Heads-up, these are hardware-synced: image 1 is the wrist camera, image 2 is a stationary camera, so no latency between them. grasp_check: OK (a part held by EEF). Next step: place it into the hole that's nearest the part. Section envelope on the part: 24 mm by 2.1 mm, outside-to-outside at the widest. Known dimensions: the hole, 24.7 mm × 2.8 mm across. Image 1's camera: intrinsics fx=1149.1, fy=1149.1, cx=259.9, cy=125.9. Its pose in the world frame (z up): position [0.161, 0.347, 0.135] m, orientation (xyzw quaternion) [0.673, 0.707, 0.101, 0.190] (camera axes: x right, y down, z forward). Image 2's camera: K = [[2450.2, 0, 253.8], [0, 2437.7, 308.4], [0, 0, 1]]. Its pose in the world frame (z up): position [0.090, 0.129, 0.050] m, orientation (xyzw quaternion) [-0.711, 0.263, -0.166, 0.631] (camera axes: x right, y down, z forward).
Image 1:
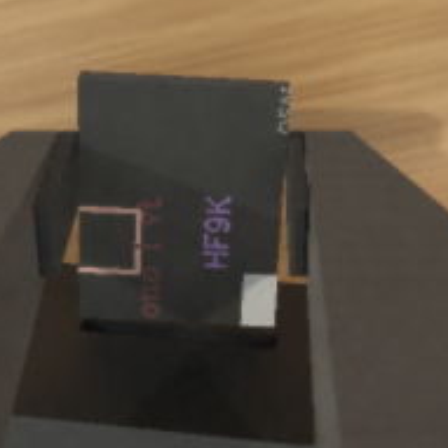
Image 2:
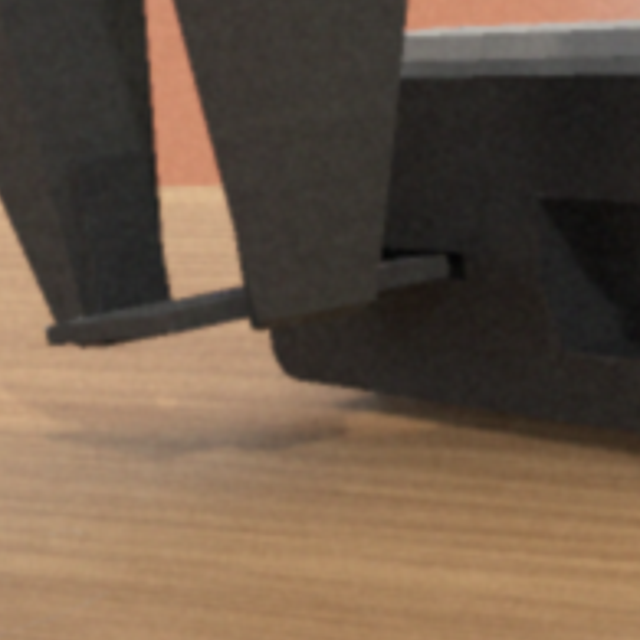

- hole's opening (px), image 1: (178, 333)
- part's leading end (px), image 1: (177, 318)
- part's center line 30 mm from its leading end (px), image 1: (184, 94)
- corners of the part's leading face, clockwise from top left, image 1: (81, 309), (273, 318), (273, 327), (79, 318)
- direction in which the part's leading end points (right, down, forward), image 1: [-0.06, 0.92, 0.39]
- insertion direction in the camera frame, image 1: [-0.02, 0.91, 0.40]
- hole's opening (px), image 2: (384, 260)
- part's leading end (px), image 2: (376, 273)
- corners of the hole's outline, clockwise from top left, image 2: (310, 241), (463, 252), (465, 280), (312, 267)
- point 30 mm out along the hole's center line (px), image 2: (137, 308)
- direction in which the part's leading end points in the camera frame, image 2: [0.82, -0.18, 0.54]
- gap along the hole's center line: 1 mm
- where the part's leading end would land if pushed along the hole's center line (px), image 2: (387, 270)
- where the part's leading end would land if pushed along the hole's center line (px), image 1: (177, 328)
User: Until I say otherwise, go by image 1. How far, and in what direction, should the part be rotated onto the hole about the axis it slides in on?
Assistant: 7.6 degrees clockwise
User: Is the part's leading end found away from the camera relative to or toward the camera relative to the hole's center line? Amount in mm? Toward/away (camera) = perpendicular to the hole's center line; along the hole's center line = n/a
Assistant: away, 1 mm
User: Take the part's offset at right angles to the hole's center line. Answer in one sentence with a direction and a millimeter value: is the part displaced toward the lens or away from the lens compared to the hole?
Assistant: It is displaced 1 mm away from the lens.
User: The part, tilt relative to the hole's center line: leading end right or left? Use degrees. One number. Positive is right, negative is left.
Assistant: -2.0
